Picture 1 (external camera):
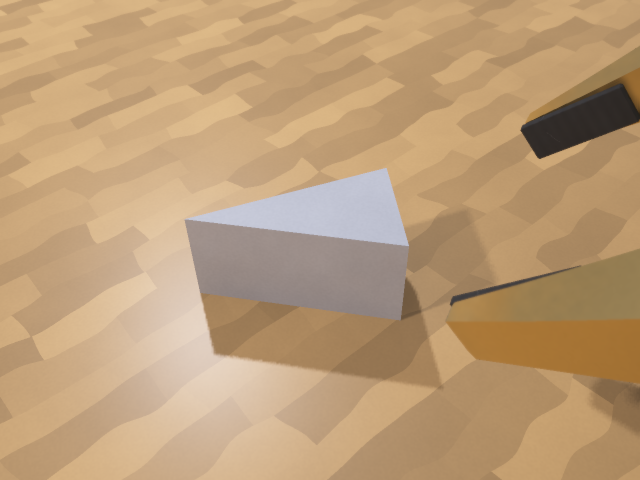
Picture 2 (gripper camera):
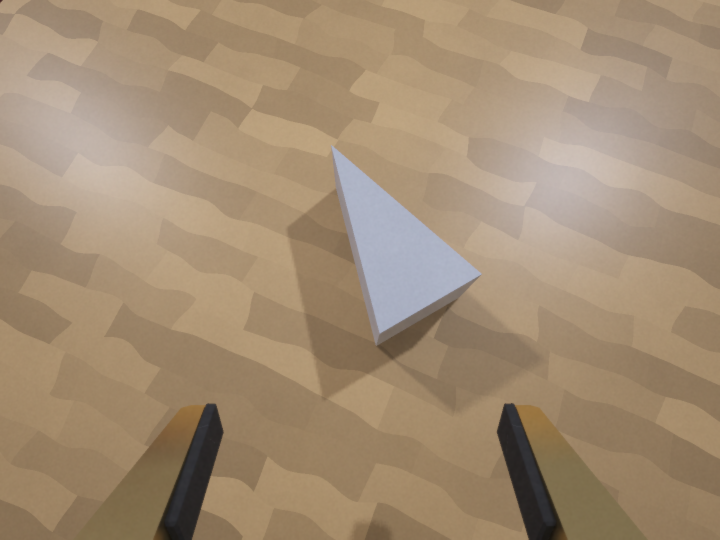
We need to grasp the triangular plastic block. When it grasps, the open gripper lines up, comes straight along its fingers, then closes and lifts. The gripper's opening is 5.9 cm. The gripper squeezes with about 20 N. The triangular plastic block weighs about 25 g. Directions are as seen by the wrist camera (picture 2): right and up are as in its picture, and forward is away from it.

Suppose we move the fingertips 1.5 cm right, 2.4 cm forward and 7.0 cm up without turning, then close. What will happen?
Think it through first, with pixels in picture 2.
Open fingertips: (306, 123) and (528, 123)
Their height above the table: 4.6 cm
Way in: clear.
Between the pads: nothing. They close 1.8 cm to the side of it.
Answer: The fingers miss it, and close on air.

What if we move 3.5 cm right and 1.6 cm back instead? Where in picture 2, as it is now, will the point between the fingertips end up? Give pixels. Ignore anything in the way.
(559, 447)

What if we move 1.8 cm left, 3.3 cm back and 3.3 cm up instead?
(226, 255)

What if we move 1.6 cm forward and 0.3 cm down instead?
(360, 409)

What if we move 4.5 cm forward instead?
(360, 369)
